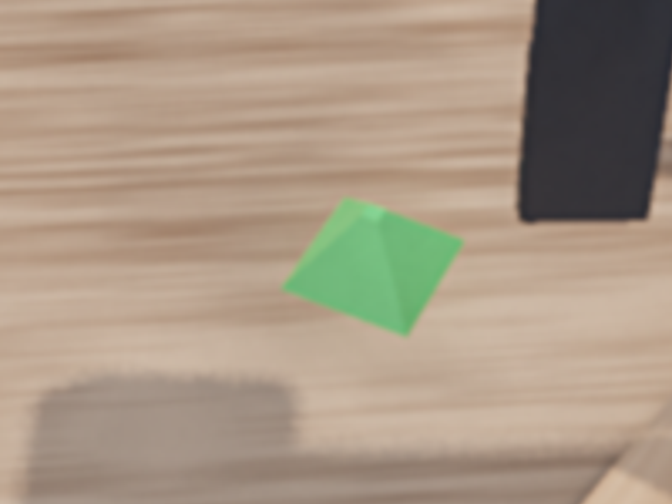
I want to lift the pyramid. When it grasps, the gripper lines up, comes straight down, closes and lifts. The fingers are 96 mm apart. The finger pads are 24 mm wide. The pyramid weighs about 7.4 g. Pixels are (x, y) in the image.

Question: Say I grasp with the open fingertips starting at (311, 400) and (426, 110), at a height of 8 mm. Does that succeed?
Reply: No
